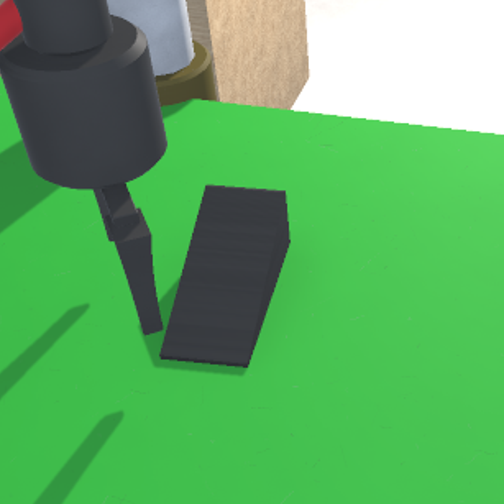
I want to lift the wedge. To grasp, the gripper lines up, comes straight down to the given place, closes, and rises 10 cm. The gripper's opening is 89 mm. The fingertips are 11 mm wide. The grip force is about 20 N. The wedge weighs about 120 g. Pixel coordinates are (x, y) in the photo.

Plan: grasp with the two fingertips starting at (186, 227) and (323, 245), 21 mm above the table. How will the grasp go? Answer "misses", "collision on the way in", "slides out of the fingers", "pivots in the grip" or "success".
success
